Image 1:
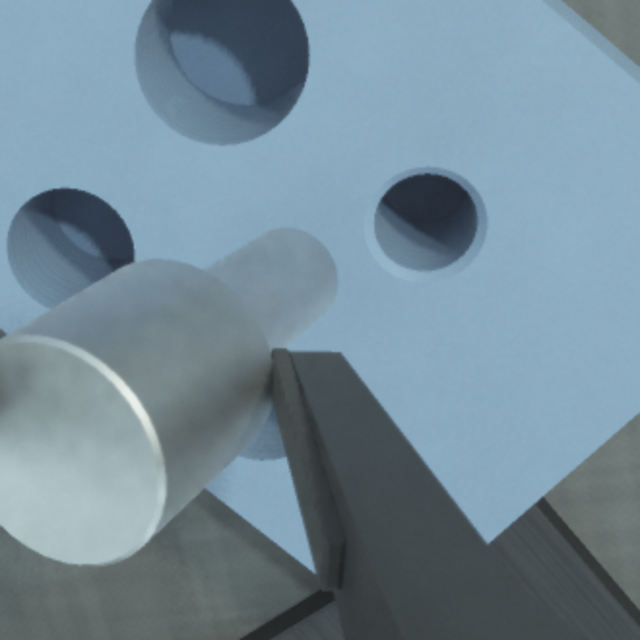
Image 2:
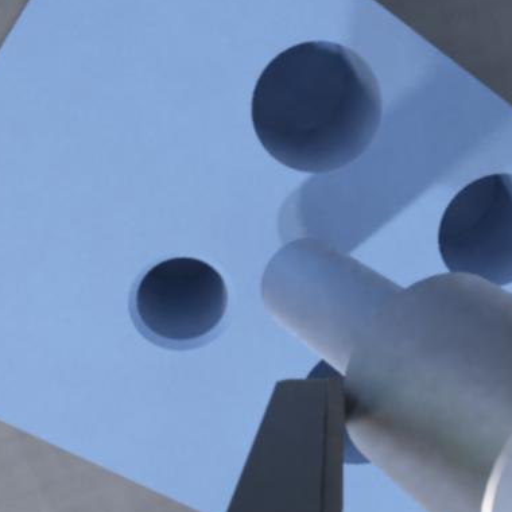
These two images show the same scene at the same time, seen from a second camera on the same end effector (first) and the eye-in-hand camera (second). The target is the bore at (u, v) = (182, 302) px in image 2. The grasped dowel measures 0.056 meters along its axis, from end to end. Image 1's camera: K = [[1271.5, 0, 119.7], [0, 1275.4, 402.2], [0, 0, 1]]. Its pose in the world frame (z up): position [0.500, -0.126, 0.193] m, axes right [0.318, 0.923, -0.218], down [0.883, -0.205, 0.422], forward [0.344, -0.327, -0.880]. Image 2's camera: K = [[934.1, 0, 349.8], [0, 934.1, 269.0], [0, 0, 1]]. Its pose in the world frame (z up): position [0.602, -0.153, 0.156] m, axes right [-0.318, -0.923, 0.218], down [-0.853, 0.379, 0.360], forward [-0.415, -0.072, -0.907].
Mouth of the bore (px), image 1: (425,226)
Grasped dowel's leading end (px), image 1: (290,276)
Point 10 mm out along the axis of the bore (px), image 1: (424,250)
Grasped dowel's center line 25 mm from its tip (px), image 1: (202,343)
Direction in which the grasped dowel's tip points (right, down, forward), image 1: [0.51, -0.38, 0.78]
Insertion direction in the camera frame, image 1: [0.22, -0.42, 0.88]
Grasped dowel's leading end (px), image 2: (302,282)
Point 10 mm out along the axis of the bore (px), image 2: (187,331)
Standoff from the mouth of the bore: 0.0086 m
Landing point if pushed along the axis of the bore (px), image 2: (292,260)
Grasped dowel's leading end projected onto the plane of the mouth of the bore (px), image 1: (297,255)
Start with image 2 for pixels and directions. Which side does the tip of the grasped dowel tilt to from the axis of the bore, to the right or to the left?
Left
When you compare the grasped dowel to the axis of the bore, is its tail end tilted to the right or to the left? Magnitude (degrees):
Right, 17 deg
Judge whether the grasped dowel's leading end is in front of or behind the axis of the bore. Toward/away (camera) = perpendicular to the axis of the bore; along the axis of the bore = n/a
In front
